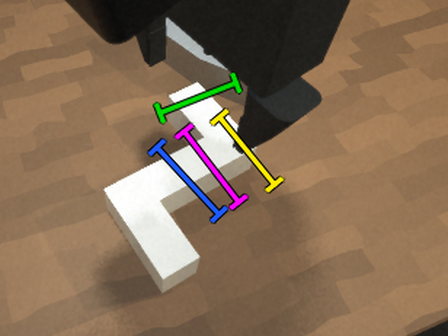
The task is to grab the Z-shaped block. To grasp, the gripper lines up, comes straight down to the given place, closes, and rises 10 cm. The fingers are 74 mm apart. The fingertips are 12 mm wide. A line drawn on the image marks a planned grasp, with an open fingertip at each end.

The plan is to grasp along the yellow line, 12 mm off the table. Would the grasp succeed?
No
